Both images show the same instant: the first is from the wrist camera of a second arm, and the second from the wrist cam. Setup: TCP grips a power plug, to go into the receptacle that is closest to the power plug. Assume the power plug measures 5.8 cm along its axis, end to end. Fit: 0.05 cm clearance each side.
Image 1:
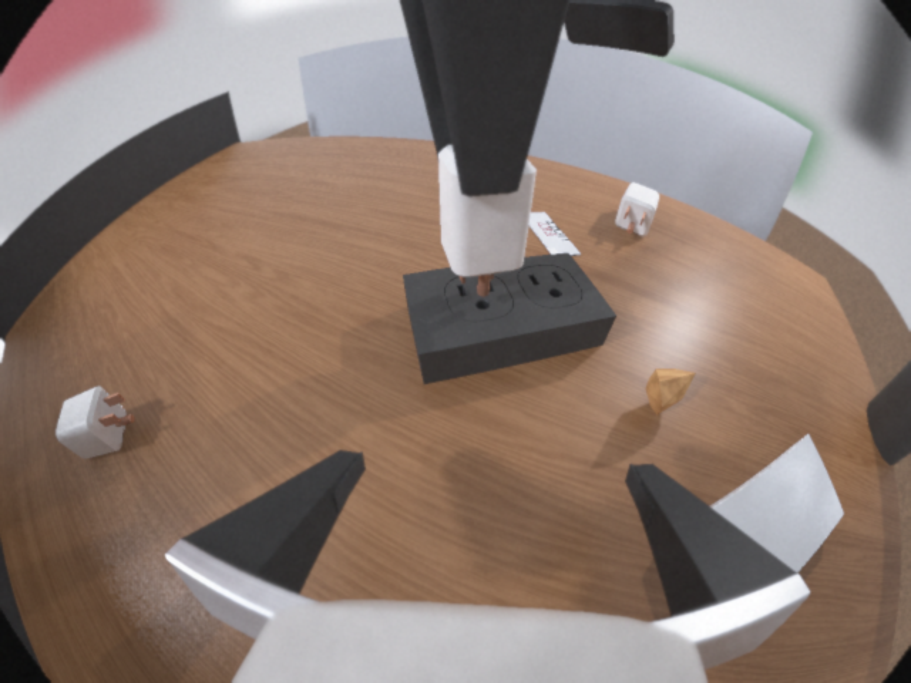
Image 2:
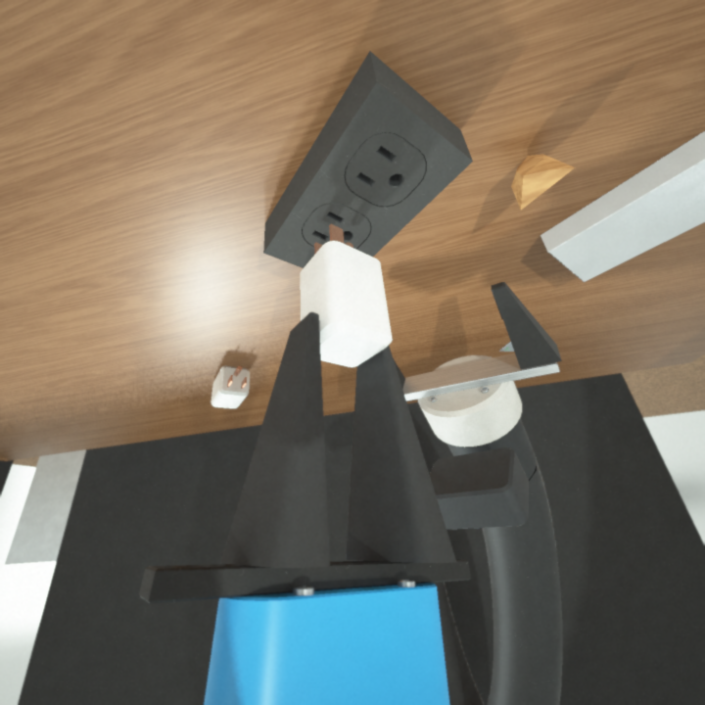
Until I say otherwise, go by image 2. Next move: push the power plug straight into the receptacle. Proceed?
Yes. It's lined up and straight, so guide it straight in.
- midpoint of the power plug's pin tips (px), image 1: [479, 284]
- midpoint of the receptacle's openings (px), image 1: [478, 295]
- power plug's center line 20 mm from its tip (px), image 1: [481, 246]
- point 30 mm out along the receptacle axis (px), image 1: [481, 237]
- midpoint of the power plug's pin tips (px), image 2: [337, 240]
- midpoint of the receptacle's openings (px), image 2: [336, 231]
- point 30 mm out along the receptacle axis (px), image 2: [340, 281]
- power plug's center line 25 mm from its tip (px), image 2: [341, 283]
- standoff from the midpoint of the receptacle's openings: 6.1 mm
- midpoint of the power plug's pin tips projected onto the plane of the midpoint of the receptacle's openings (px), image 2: [336, 231]
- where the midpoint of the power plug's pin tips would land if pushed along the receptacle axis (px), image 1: [478, 295]
